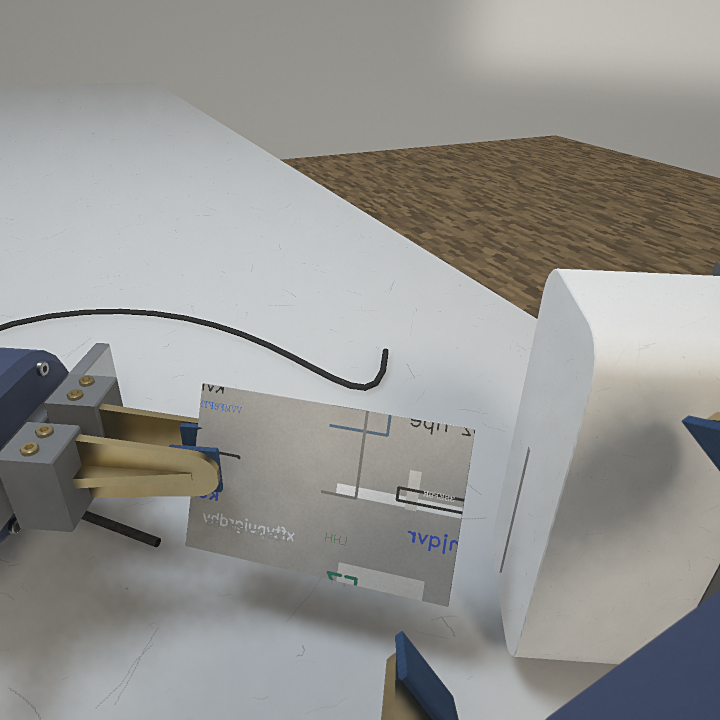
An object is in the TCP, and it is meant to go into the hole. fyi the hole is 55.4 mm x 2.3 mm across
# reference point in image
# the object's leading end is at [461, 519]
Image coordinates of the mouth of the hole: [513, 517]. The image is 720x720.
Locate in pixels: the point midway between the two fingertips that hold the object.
[225, 459]
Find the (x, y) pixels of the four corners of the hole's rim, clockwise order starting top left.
[528, 445], [530, 451], [500, 578], [499, 572]
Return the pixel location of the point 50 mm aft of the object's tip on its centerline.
[299, 486]
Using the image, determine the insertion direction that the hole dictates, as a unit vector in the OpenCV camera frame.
[1.00, 0.05, -0.04]
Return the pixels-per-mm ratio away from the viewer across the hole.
0.7
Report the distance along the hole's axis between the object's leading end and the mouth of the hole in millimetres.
17.4 mm
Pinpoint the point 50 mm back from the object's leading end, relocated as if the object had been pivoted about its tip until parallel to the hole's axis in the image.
[292, 508]
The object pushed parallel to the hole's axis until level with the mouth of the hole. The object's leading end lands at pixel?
[521, 522]
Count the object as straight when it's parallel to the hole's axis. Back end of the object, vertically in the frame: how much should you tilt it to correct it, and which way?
8°, down
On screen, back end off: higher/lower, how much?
Higher, 8°
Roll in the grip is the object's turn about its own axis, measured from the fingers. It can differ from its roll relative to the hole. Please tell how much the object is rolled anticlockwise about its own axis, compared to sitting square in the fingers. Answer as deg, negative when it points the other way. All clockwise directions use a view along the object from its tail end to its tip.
+27
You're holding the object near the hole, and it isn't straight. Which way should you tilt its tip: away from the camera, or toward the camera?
away
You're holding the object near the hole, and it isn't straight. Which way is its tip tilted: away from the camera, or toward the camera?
toward
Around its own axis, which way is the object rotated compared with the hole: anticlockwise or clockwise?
anticlockwise
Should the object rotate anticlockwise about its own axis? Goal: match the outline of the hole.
no
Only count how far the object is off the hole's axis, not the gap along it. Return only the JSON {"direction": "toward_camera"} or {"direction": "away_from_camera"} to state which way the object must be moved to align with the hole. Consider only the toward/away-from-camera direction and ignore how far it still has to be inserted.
{"direction": "away_from_camera"}
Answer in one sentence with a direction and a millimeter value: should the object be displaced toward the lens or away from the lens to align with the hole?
It should be displaced 10.4 mm away from the lens.
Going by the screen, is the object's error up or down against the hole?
The error is down on the screen.
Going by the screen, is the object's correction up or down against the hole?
The correction is up on the screen.
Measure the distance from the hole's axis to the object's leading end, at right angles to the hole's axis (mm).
10.5 mm
